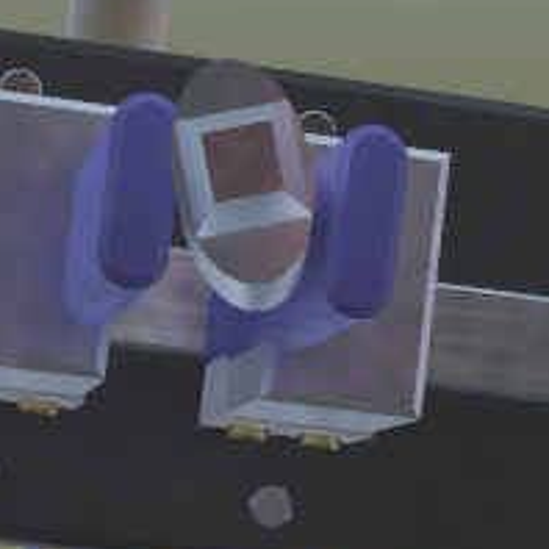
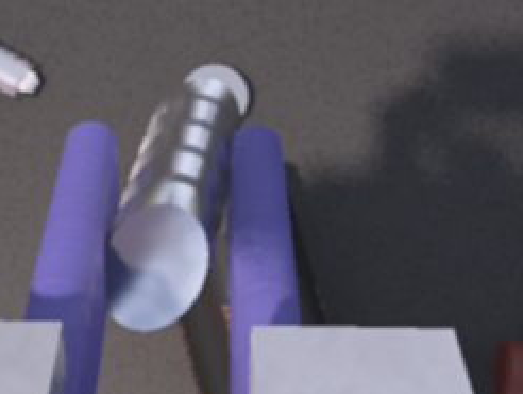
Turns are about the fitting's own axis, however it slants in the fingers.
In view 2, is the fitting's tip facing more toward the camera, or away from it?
away
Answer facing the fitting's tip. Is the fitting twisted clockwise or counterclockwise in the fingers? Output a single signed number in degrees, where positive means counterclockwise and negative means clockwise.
+18
